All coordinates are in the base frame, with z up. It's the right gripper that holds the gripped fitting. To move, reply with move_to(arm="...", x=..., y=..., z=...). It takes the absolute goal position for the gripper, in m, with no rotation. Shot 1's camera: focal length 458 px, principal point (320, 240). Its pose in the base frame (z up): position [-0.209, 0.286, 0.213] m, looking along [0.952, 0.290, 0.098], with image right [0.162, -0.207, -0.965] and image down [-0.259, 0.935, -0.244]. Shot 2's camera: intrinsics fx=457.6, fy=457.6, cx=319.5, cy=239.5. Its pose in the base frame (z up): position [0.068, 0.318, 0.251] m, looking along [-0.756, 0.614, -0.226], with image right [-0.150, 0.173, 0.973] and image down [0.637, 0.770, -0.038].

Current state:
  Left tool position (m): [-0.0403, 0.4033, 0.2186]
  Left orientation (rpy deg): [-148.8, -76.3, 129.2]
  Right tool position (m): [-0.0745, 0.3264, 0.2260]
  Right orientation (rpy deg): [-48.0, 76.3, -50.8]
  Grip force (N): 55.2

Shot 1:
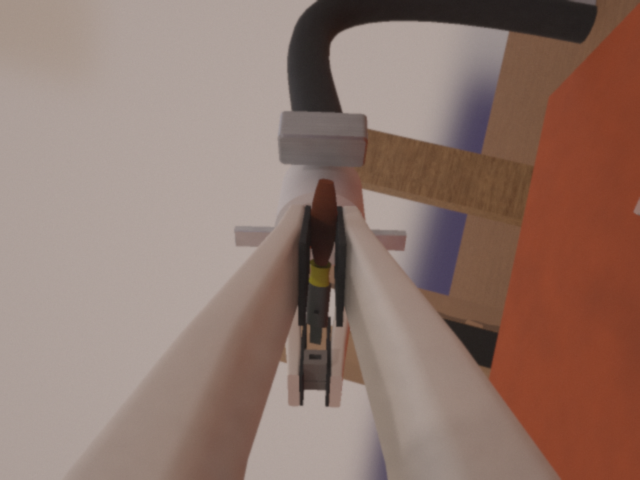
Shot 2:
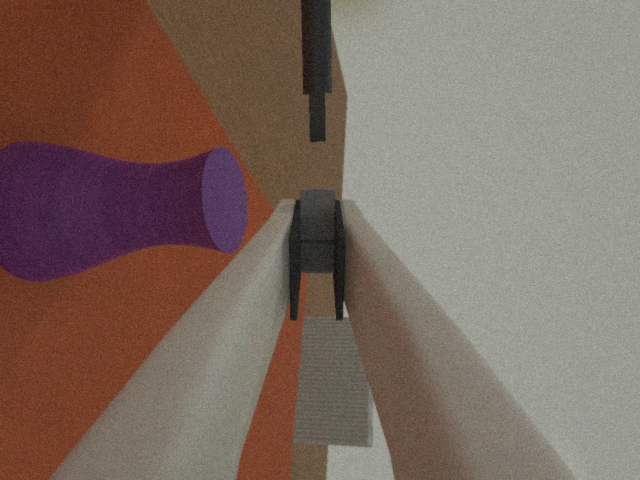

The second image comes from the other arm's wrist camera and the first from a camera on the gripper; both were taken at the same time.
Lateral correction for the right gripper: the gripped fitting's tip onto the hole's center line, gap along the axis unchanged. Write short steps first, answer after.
Now at [-0.0745, 0.3264, 0.2260]
Move by [0.0009, -0.0005, 0.0002]
x: -0.0745 + 0.0009 = -0.0736
y: 0.3264 - 0.0005 = 0.3259
z: 0.2260 + 0.0002 = 0.2262
=> move_to(arm="right", x=-0.0736, y=0.3259, z=0.2262)
